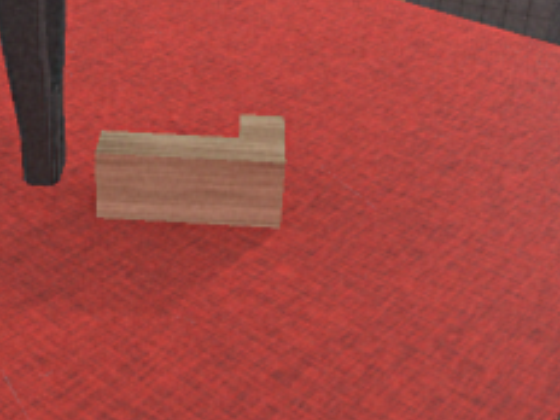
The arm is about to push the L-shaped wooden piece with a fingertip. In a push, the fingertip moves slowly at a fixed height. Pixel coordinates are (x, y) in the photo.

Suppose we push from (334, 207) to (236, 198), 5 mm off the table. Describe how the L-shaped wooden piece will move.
It slides along with almost no turn.
